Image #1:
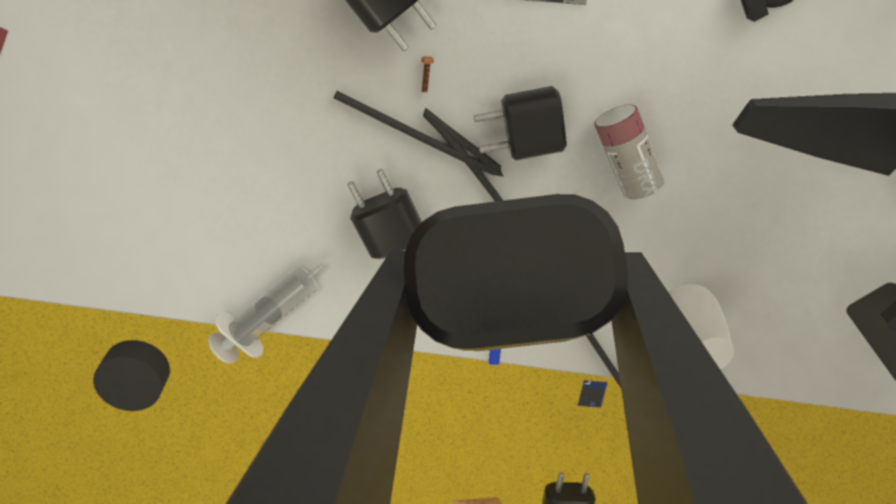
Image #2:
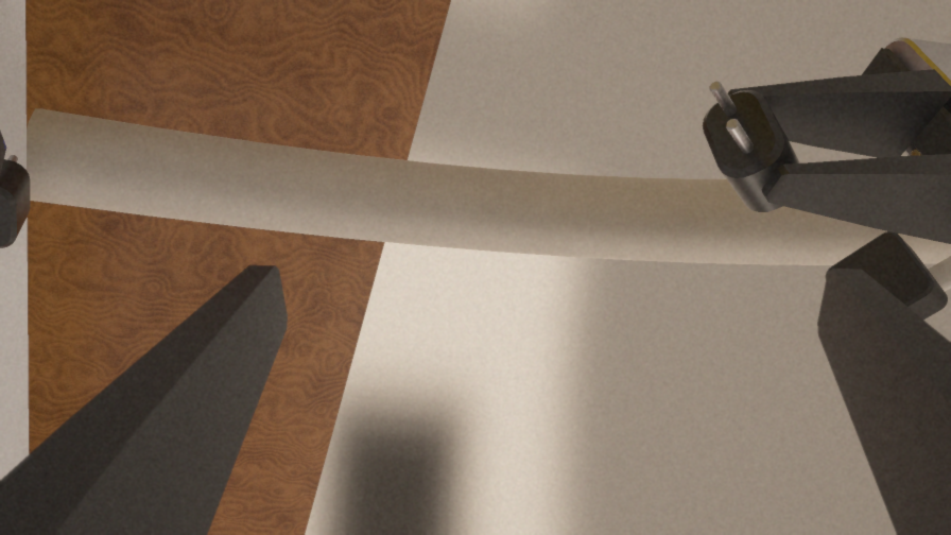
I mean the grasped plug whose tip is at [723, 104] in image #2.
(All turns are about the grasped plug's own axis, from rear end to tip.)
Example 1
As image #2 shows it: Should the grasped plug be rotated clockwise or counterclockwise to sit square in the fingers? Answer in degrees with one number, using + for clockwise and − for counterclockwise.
-7

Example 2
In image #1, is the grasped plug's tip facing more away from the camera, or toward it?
away

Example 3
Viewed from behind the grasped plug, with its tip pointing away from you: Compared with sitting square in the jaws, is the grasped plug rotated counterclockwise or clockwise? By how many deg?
counterclockwise, 7°

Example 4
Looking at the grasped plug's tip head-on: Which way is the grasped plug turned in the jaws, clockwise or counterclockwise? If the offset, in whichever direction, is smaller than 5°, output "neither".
clockwise

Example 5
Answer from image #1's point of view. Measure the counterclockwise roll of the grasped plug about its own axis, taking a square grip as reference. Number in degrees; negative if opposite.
7
